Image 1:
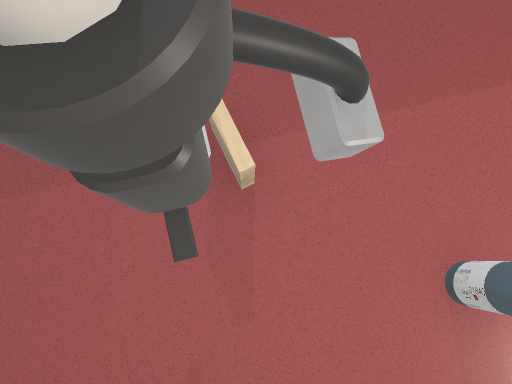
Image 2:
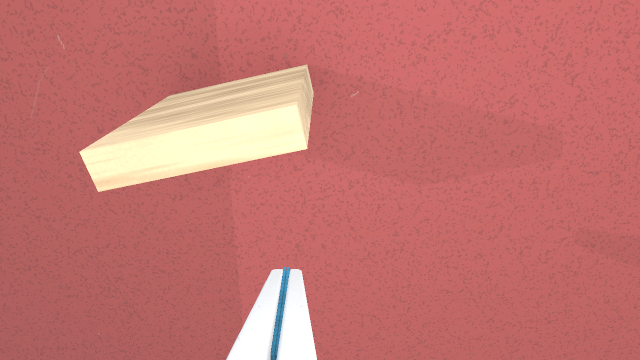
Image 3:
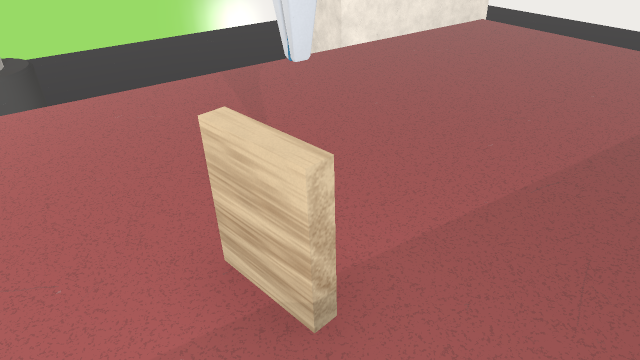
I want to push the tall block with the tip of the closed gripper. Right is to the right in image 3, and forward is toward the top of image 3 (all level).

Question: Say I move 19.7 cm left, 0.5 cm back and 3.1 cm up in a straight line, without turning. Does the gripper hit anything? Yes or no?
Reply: No
